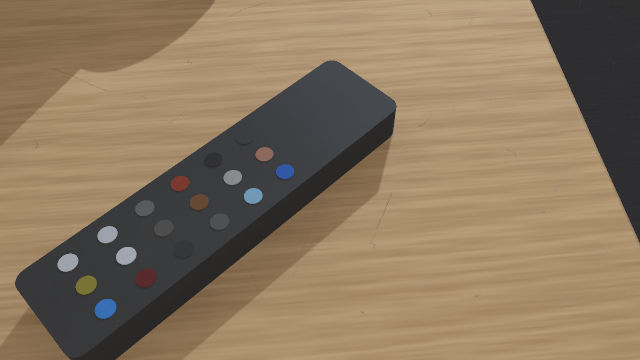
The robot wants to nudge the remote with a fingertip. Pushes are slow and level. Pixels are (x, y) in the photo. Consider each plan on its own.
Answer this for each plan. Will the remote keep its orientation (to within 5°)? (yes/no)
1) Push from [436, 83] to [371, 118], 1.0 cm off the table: yes
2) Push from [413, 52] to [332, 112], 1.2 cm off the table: yes
